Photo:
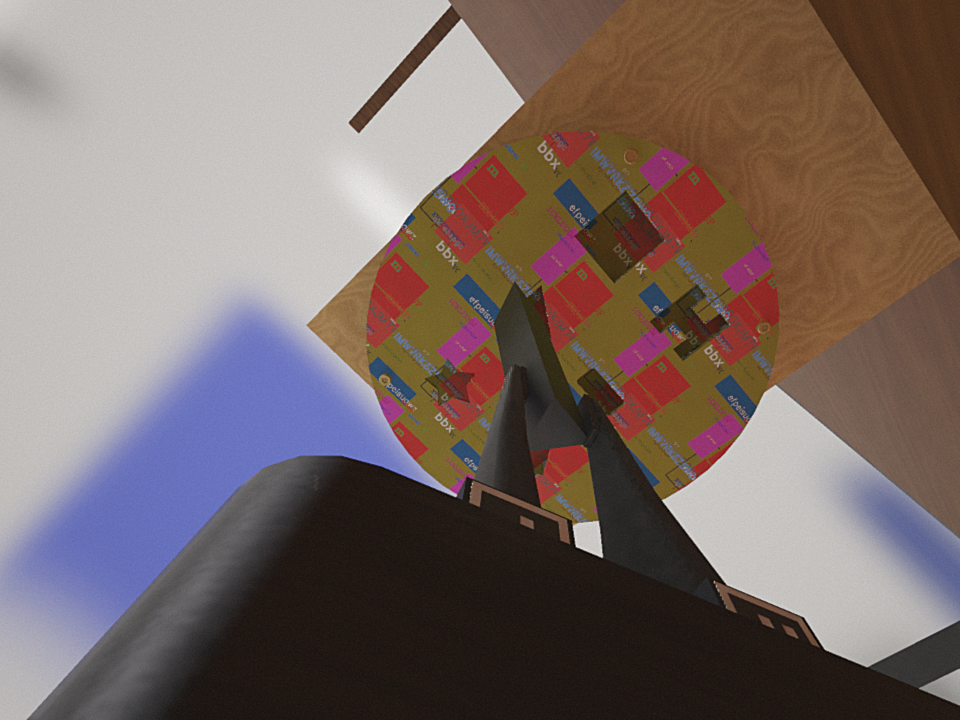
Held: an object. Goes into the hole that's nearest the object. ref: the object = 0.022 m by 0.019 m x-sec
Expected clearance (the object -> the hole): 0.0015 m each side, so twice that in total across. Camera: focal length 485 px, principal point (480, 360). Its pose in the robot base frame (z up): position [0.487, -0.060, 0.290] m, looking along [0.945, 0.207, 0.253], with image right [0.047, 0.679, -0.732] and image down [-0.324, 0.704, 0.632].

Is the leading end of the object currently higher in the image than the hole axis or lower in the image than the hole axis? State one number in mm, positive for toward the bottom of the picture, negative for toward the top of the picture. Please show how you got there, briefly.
Tip at (516, 307), hole at (530, 315)
Gap along the axis ≈ 18.8 mm
Pushed straight in, it lands at (515, 298)
Its miss has a component of 16.5 px toward the top of the picture
Scale that way ≈ 2.02 px/mm
Offset = 16.5 / 2.02 = 8.2 mm
Final answer: -8.2

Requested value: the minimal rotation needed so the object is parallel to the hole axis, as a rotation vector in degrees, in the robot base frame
[0, -3, 13]

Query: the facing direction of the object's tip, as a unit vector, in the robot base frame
[0.97, -0.23, -0.06]

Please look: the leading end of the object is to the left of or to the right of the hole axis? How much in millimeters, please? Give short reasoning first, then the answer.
Tip at (516, 307), hole at (530, 315)
Gap along the axis ≈ 18.8 mm
Pushed straight in, it lands at (515, 298)
Its miss has a component of 15.7 px to the left
Scale that way ≈ 2.06 px/mm
Offset = 15.7 / 2.06 = 7.6 mm
Final answer: 7.6 mm left

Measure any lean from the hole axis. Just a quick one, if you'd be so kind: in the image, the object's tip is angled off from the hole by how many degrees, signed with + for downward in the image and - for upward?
-12°

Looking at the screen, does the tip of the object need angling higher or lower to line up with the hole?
Lower

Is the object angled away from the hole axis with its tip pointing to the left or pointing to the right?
left

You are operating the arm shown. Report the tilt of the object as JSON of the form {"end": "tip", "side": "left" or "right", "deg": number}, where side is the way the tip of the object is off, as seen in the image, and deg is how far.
{"end": "tip", "side": "left", "deg": 7}

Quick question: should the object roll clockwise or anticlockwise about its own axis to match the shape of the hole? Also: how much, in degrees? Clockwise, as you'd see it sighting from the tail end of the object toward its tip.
23 degrees clockwise

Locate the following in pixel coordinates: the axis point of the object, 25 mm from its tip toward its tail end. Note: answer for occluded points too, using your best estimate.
(524, 333)

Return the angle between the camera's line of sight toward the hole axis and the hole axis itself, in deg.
14

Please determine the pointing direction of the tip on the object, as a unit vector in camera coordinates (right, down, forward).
[-0.07, -0.51, 0.85]

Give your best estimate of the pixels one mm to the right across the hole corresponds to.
2.1

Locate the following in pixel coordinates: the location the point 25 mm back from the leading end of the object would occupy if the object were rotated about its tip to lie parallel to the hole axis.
(518, 321)
